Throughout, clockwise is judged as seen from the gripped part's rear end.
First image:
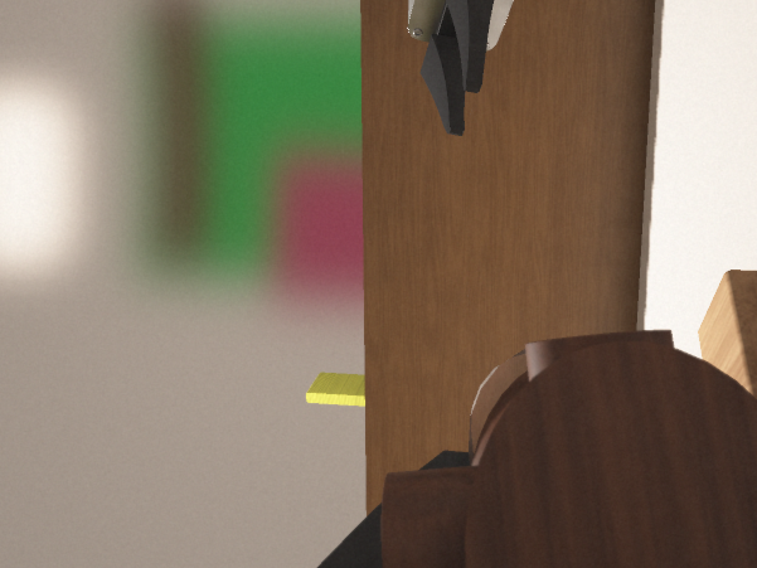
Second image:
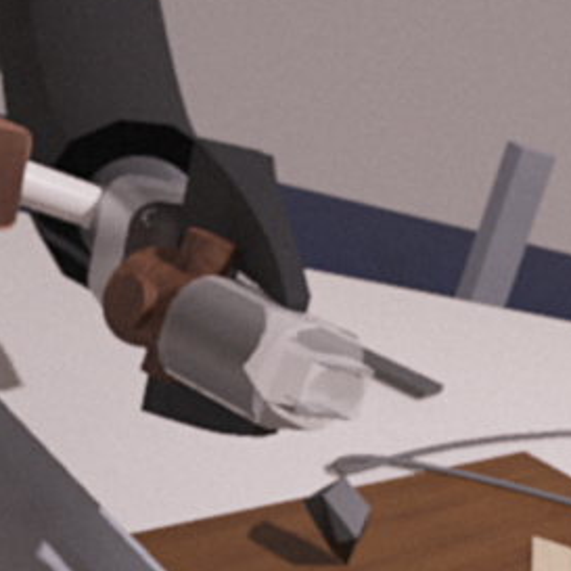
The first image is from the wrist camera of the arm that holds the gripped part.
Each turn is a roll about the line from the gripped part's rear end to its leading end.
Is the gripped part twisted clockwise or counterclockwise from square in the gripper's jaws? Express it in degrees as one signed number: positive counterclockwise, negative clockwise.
+9
